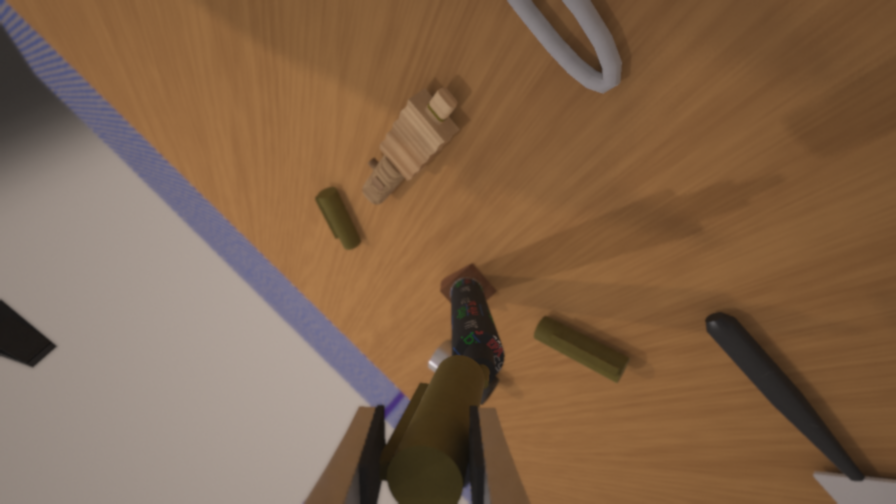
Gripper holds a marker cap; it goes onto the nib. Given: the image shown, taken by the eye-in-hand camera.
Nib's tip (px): (483, 383)
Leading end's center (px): (459, 378)
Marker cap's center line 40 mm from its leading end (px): (431, 461)
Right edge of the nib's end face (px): (488, 383)
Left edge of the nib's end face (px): (477, 384)
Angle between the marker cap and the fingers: 10°
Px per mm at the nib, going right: 3.3
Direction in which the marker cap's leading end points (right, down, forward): [0.18, -0.15, 0.97]
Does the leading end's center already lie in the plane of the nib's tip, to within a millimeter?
No
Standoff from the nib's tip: 7.2 mm
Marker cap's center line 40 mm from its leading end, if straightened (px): (464, 462)
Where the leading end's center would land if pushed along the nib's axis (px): (459, 368)
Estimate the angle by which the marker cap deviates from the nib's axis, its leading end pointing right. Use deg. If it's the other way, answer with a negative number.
+9
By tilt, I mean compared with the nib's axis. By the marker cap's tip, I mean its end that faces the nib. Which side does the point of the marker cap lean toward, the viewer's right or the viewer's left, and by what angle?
The viewer's right, 9°
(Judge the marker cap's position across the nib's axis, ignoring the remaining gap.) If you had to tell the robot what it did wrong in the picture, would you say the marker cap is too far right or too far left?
I'd say it's too far left.
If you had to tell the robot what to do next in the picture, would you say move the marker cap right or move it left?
I'd say move it right.
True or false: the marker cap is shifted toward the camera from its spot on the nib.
True
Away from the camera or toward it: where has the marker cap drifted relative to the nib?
Toward it
